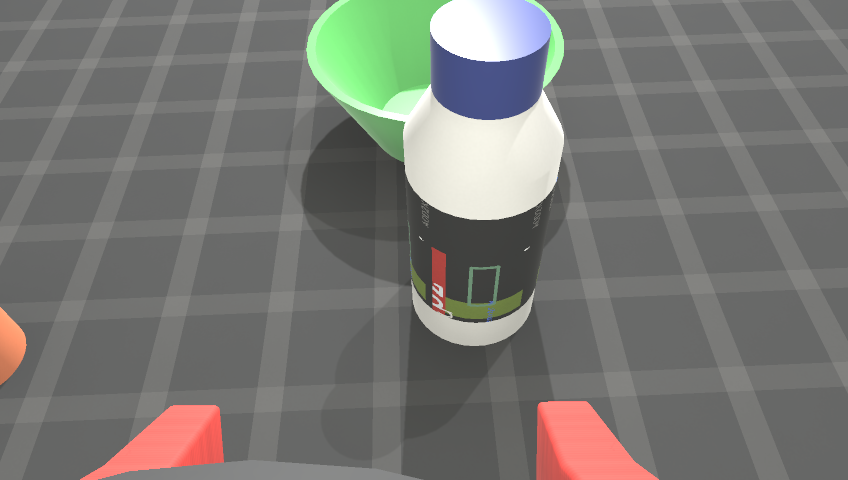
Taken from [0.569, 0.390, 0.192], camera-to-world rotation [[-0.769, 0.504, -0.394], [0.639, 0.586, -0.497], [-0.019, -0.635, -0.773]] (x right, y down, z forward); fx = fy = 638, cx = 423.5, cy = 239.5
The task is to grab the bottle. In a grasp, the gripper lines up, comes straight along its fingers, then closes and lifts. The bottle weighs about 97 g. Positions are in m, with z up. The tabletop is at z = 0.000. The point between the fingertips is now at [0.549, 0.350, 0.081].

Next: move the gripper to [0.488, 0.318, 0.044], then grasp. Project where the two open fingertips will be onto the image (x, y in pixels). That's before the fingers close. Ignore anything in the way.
[393, 279] and [590, 277]

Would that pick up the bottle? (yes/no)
no

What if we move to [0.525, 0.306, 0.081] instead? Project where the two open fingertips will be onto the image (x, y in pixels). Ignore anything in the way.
[222, 238] and [468, 234]

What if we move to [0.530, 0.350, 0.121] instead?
[266, 255] and [664, 250]
